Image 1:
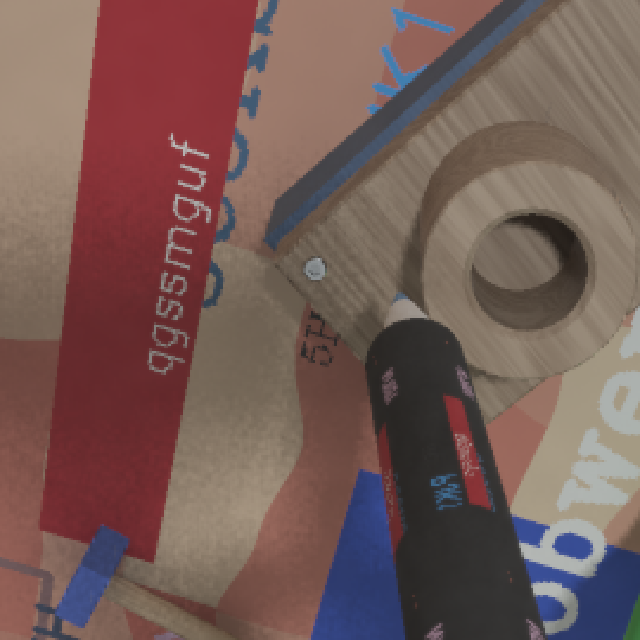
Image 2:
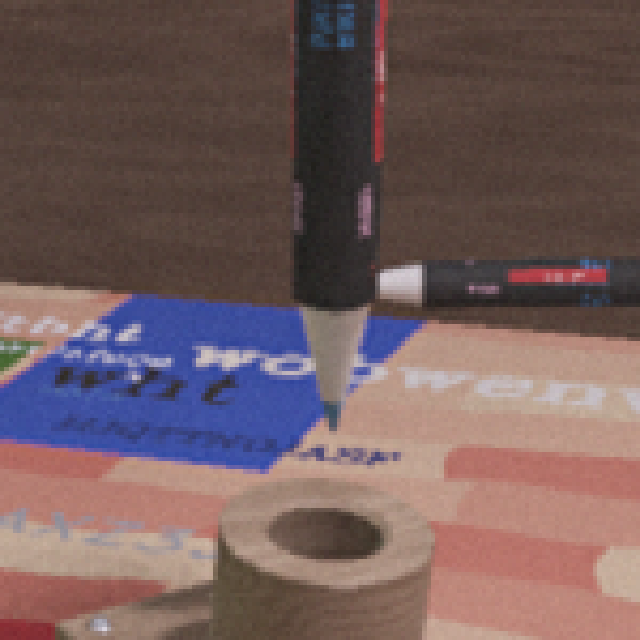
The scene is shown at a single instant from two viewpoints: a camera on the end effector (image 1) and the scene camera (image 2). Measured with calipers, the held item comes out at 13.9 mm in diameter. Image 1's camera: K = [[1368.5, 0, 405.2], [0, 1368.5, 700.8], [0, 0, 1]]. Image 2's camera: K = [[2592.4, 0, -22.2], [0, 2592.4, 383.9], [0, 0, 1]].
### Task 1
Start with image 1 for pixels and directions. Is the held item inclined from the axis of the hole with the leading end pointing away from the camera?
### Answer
no
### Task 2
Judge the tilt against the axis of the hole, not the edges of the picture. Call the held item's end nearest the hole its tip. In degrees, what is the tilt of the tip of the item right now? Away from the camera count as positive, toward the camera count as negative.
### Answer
-4°
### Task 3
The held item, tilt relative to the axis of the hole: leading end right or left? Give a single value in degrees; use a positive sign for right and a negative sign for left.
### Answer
-4
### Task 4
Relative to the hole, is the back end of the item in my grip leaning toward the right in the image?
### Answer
Yes
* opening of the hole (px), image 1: (529, 276)
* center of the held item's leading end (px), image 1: (399, 296)
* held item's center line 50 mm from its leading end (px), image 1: (432, 444)
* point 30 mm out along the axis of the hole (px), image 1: (545, 340)
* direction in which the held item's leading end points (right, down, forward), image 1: [-0.09, -0.61, 0.79]
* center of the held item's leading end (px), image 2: (332, 430)
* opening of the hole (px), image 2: (325, 528)
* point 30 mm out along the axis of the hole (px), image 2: (341, 358)
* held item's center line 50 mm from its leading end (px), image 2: (337, 155)
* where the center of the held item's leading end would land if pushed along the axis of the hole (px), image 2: (329, 468)
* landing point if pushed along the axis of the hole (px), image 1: (400, 282)
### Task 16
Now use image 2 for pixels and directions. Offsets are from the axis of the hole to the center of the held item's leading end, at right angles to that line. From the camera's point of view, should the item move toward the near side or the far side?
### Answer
Toward the near side.
